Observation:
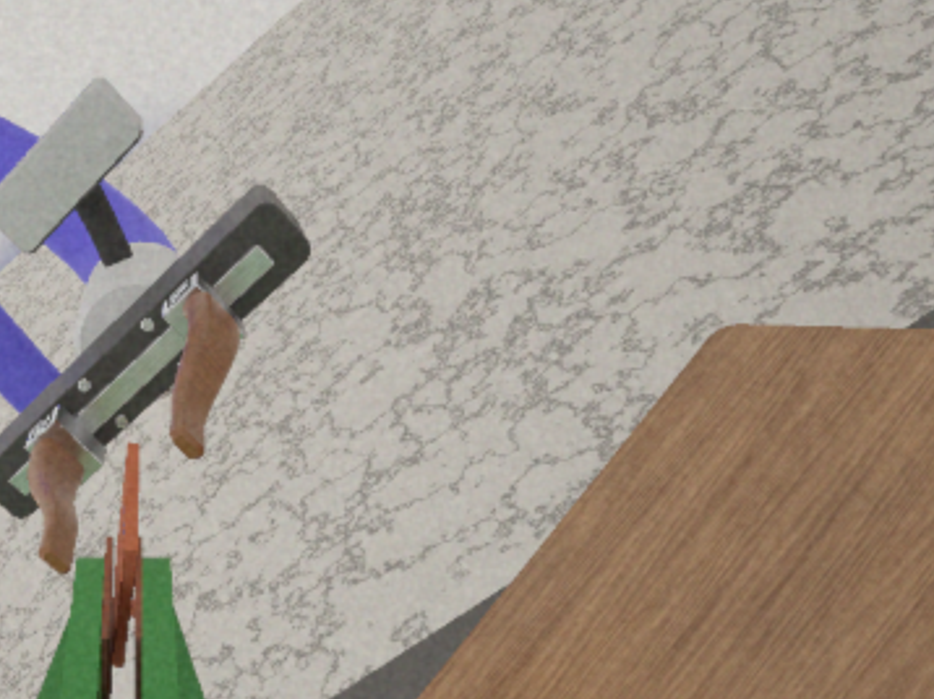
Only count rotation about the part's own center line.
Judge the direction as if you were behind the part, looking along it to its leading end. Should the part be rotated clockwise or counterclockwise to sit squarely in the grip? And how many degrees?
5° counterclockwise
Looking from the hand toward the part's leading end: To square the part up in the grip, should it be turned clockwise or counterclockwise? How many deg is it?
5° counterclockwise
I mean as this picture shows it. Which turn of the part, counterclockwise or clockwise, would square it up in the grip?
Counterclockwise
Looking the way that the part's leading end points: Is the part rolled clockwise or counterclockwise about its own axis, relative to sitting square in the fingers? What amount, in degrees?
5° clockwise
